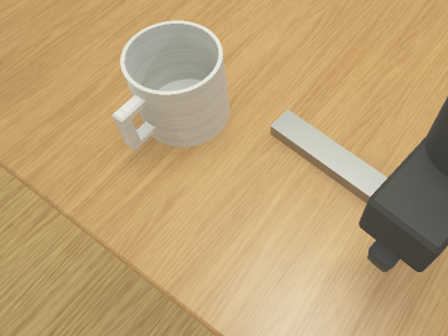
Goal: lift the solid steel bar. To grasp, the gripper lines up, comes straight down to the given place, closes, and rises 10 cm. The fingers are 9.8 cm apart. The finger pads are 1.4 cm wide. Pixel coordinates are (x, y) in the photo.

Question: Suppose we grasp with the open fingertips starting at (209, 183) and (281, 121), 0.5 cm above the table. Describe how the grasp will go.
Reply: A finger hits the solid steel bar on the way in.
